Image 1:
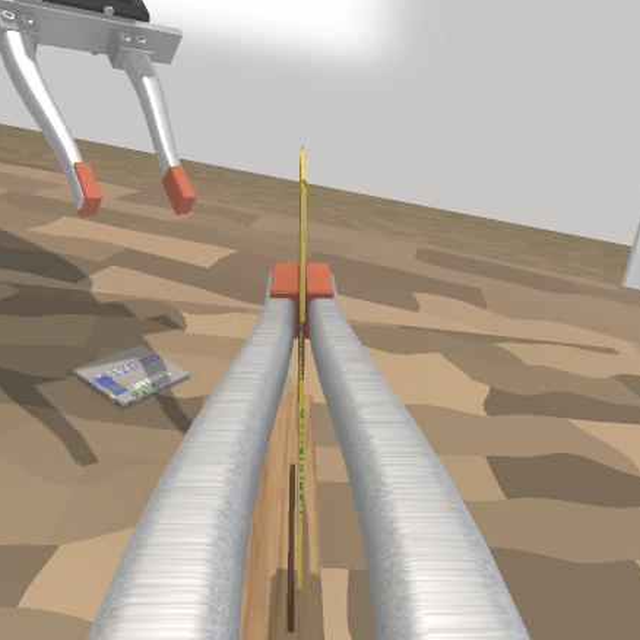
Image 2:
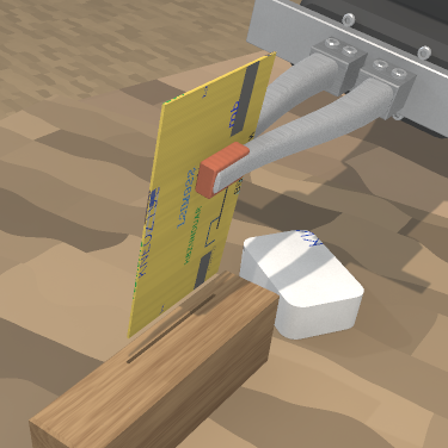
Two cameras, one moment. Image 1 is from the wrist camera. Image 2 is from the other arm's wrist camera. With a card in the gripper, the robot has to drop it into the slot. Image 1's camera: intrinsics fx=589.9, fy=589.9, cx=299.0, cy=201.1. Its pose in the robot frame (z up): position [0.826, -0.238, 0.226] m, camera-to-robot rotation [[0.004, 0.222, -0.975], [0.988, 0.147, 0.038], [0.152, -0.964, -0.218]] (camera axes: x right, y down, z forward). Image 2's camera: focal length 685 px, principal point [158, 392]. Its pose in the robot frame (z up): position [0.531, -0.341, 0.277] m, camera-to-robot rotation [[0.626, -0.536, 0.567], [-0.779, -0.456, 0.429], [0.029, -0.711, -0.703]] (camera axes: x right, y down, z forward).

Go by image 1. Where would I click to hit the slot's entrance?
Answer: [291, 533]
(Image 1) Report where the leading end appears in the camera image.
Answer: [298, 497]
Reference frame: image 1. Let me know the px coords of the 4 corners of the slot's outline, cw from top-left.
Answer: [289, 465], [295, 465], [294, 629], [286, 628]
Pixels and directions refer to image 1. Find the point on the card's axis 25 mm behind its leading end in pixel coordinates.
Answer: [299, 408]
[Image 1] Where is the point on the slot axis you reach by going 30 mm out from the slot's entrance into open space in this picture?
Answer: [309, 430]
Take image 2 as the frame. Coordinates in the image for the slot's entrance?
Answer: [173, 326]
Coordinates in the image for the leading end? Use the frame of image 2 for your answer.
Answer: [174, 303]
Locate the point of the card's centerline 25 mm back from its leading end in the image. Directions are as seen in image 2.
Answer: [186, 249]
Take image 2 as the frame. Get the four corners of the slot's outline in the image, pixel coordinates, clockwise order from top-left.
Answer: [126, 360], [212, 294], [215, 295], [130, 362]
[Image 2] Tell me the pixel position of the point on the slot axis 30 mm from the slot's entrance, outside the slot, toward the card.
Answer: [177, 260]
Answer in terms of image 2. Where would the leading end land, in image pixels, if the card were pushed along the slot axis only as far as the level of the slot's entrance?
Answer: [173, 326]
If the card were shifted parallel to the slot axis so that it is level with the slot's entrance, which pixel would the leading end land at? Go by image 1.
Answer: [292, 533]
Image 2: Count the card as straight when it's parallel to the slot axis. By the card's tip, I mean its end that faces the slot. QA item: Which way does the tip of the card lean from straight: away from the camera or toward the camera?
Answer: The tip leans 5° away from the camera.
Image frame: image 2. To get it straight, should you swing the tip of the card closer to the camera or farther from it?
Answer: closer
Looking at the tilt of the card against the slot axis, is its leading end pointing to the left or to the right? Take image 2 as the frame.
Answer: Left
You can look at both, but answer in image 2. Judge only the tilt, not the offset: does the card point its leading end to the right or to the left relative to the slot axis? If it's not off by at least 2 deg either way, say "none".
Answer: Left
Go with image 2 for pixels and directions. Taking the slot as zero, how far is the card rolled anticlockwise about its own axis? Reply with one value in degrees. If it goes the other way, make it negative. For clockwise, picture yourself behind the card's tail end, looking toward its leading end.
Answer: 0
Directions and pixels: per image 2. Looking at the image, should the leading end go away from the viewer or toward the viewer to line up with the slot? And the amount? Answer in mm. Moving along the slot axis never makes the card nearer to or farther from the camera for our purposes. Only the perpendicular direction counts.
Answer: 0.3 mm toward
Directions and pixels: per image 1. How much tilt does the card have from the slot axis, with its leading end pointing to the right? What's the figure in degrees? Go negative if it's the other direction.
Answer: +8
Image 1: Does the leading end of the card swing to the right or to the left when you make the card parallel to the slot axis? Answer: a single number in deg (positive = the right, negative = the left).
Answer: -8
